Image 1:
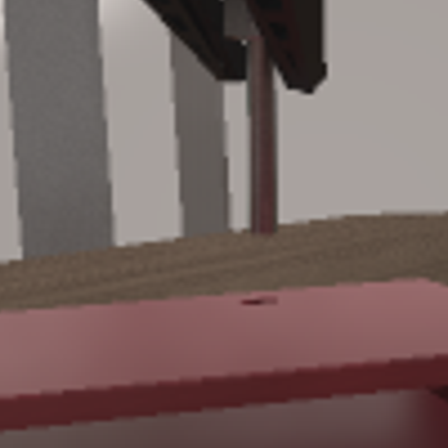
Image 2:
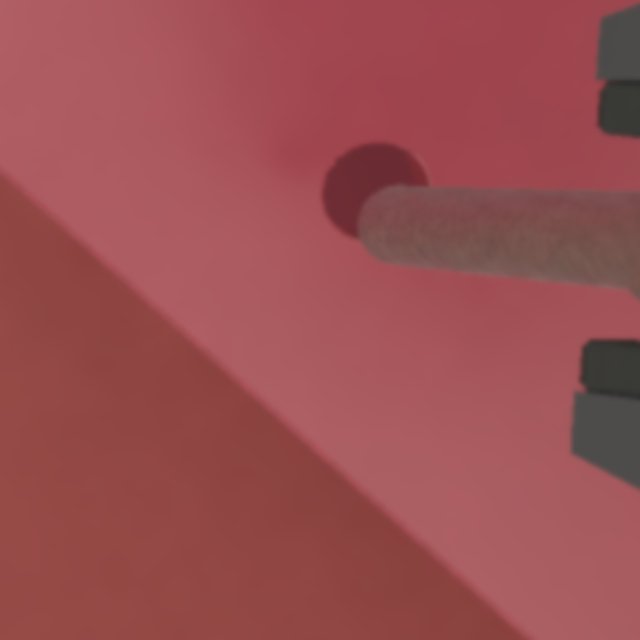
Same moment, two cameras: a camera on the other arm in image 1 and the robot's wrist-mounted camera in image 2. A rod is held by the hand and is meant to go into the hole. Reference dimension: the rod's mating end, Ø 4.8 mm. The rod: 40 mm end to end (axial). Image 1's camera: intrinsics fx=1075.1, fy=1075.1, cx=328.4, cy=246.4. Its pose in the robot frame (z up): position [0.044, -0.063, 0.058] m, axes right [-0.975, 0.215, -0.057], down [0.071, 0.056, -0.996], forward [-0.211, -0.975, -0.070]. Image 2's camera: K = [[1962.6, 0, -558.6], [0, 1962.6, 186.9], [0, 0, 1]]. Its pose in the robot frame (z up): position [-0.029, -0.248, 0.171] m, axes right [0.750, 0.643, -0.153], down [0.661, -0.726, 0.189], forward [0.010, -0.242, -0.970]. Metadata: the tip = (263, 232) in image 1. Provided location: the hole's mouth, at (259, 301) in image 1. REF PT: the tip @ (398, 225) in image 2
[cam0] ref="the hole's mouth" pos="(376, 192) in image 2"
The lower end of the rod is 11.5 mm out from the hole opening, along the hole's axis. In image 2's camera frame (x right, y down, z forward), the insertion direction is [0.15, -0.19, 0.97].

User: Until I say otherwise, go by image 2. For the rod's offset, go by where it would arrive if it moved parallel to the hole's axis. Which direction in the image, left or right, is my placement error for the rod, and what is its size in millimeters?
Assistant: Left, 2 mm
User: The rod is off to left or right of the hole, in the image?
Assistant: Left
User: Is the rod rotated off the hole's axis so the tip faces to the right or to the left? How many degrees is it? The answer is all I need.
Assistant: left, 8 deg
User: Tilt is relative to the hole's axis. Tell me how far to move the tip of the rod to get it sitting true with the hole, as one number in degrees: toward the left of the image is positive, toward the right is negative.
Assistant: -8°
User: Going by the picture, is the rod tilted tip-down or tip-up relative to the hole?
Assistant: tip-down
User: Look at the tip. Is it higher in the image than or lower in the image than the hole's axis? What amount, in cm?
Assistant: 0.0 cm
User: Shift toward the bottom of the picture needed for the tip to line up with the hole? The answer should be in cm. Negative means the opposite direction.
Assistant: 0.0
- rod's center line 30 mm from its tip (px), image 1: (261, 52)
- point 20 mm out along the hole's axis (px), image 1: (251, 181)
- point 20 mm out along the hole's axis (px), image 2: (487, 261)
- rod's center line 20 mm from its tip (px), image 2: (589, 237)
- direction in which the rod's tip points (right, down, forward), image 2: [0.01, -0.01, 1.00]
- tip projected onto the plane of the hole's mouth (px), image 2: (342, 189)
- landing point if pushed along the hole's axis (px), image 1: (268, 299)
